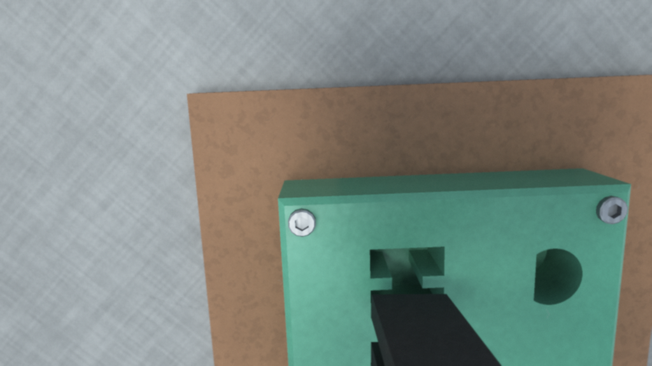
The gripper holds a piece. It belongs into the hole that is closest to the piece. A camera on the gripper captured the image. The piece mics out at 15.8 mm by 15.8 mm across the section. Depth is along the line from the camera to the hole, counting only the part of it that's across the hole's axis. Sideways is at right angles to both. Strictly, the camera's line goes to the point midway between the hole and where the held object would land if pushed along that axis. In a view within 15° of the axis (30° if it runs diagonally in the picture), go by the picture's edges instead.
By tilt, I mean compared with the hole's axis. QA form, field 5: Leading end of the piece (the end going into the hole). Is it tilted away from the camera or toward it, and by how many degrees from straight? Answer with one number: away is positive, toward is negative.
4°
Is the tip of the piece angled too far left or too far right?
Too far left
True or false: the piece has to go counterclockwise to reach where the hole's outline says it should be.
True.
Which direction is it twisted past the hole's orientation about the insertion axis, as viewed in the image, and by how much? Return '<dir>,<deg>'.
clockwise,2
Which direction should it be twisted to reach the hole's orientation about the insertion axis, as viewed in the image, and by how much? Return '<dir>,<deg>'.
counterclockwise,2
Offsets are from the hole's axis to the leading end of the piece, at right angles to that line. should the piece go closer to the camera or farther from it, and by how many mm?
closer to the camera, 2.4 mm
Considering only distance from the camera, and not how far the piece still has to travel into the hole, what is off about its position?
It is too far from the camera
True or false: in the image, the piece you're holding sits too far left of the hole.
True
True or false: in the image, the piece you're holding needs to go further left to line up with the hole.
False
